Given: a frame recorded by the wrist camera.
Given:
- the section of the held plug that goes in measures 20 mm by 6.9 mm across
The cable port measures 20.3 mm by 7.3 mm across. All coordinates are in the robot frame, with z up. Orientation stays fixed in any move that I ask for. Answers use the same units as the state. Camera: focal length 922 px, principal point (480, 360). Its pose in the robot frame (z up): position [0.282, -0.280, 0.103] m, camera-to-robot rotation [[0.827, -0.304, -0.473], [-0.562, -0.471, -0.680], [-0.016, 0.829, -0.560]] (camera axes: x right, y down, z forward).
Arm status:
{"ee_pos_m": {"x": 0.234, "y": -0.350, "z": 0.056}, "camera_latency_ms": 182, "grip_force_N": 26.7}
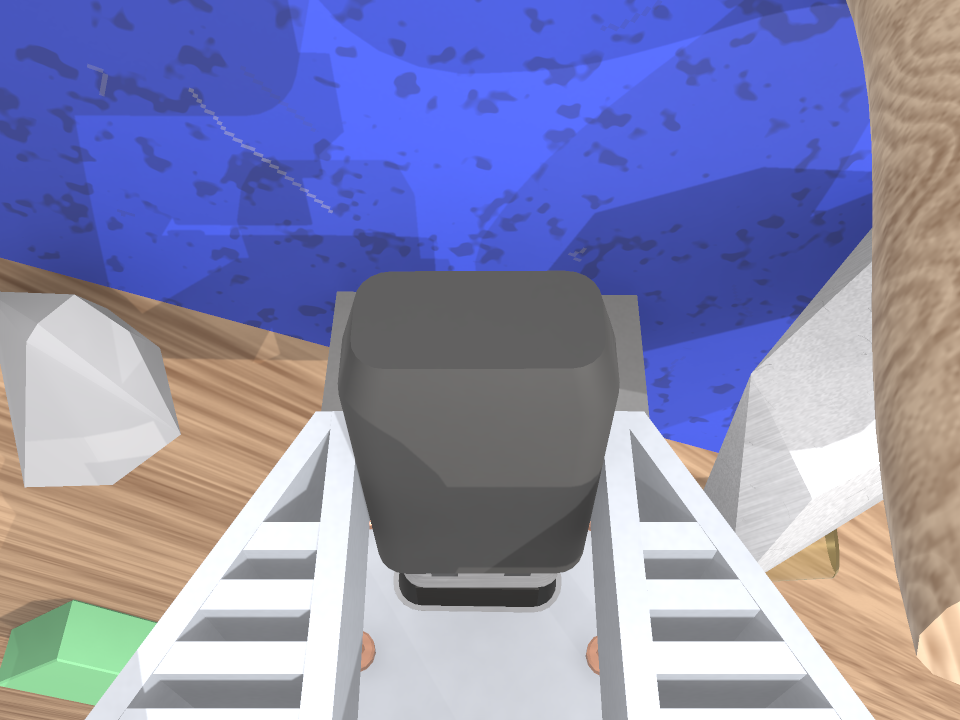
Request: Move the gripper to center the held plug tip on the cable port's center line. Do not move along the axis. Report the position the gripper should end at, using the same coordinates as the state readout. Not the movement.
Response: {"x": 0.234, "y": -0.350, "z": 0.057}
